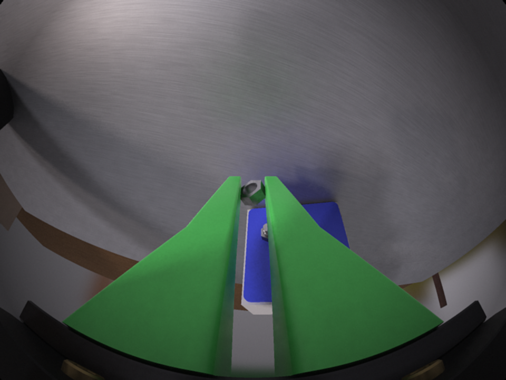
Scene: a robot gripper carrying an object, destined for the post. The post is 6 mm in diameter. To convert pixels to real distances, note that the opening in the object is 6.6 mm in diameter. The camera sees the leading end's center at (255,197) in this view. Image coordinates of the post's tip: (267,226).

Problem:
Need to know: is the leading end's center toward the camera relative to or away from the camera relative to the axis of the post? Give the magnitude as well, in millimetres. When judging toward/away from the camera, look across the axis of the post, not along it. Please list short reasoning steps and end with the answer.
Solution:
Leading end at (255,197), post at (267,226)
Gap along the axis ≈ 45.5 mm
Pushed straight on, it lands at (267,248)
Its miss has a component of 20.9 px toward the camera
Scale that way ≈ 1.38 px/mm
Offset = 20.9 / 1.38 = 15.1 mm
Answer: toward, 15.1 mm
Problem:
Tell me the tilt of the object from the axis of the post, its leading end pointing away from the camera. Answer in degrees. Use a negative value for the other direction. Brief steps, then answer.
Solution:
Leading end at (255,197)
10 mm back along its center line: (243,179)
If it were straight, that would be at (251,179)
The difference has a component of 3.0 px away from the camera
At about 1.74 px/mm, that's 3.0 / 1.74 = 1.7 mm
Its rear end leans asin(1.7 / 10) = 10° that way, so its leading end points toward the camera
Answer: -10
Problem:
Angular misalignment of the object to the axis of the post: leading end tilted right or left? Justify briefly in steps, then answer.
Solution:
Leading end at (255,197)
10 mm back along its center line: (243,179)
If it were straight, that would be at (251,179)
The difference has a component of 8.0 px left
At about 2.63 px/mm, that's 8.0 / 2.63 = 3.0 mm
Its rear end leans asin(3.0 / 10) = 17° that way, so its leading end points right
Answer: right
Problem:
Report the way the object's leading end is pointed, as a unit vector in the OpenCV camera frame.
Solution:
[0.47, 0.70, 0.54]
